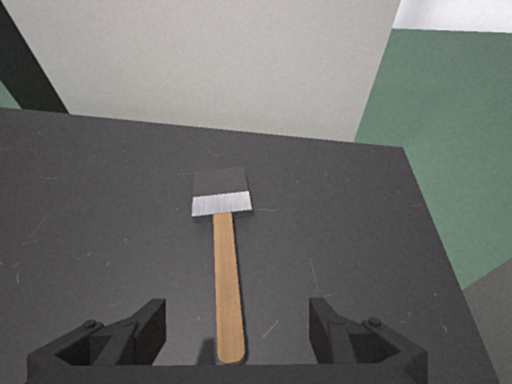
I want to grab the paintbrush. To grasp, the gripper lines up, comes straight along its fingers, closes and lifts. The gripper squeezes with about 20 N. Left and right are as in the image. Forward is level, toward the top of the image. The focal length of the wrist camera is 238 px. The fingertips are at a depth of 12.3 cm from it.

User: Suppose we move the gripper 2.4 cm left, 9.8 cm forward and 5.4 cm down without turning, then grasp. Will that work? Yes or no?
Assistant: Yes

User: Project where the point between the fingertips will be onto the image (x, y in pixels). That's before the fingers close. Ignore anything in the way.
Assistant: [221, 226]

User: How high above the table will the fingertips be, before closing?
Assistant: 1.3 cm
